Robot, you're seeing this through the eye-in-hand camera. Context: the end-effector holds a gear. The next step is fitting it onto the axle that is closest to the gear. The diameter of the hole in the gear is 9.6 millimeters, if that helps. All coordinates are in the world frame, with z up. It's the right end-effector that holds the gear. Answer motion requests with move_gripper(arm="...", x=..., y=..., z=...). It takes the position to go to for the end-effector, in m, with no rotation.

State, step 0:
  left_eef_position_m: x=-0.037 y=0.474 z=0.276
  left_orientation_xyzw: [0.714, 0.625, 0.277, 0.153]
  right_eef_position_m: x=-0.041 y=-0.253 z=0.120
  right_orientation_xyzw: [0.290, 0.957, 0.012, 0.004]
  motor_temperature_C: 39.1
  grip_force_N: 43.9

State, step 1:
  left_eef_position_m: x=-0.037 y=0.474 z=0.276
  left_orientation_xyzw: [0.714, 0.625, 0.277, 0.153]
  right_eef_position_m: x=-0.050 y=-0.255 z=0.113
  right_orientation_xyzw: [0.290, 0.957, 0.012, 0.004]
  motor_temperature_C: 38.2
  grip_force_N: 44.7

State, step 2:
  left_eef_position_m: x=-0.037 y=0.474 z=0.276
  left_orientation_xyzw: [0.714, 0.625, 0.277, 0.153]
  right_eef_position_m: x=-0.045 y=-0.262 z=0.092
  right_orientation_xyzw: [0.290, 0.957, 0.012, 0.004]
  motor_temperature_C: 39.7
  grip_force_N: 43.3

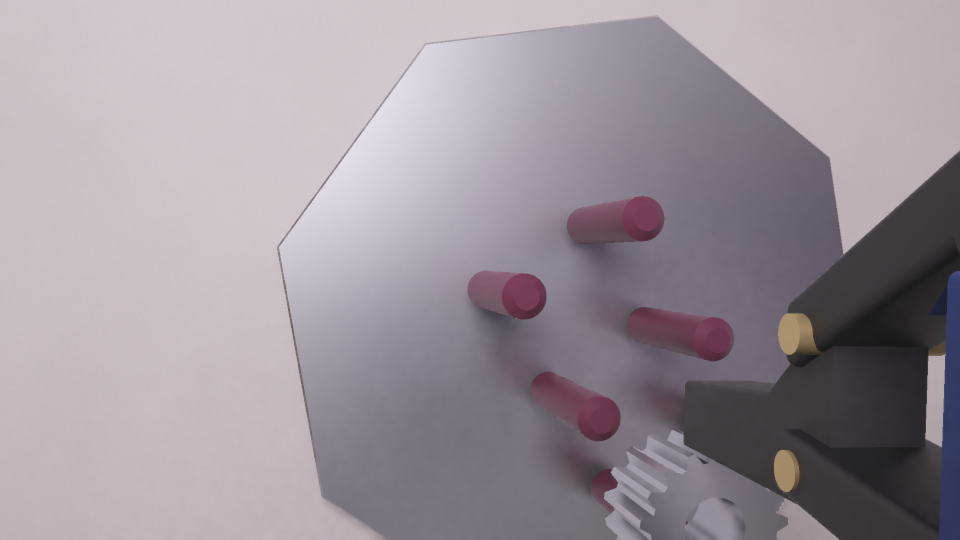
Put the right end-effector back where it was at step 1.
move_gripper(arm="right", x=-0.050, y=-0.255, z=0.113)

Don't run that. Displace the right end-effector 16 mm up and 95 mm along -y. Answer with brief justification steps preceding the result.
Now at x=-0.045 y=-0.262 z=0.092
Move by x=0.000 y=-0.095 z=0.016
x: -0.045 + 0.000 = -0.045
y: -0.262 - 0.095 = -0.357
z: 0.092 + 0.016 = 0.108
So: move_gripper(arm="right", x=-0.045, y=-0.357, z=0.108)

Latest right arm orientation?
[0.290, 0.957, 0.012, 0.004]
